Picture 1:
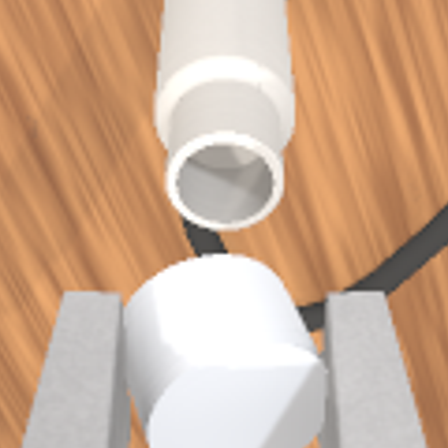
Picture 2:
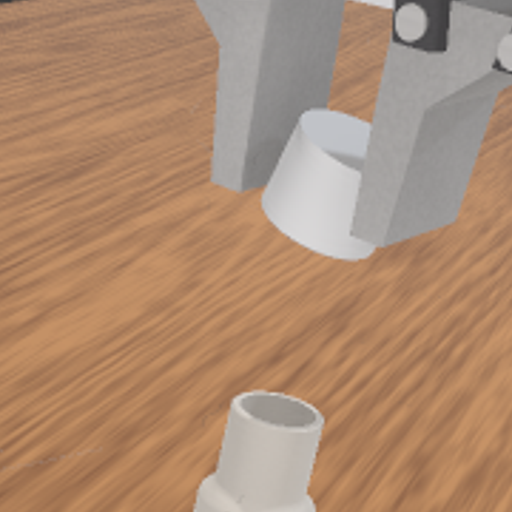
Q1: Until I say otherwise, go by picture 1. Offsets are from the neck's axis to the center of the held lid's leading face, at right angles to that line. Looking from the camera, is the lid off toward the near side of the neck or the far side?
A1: Near side
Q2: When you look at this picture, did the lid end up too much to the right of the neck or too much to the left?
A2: left
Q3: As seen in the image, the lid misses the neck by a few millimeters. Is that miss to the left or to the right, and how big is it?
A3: To the left, 2.4 mm
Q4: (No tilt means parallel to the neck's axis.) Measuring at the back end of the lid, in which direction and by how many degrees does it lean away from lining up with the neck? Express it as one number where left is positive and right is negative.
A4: -17°
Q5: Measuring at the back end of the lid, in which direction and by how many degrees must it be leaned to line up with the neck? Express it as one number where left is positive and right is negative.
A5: +17°
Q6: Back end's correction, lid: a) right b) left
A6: b
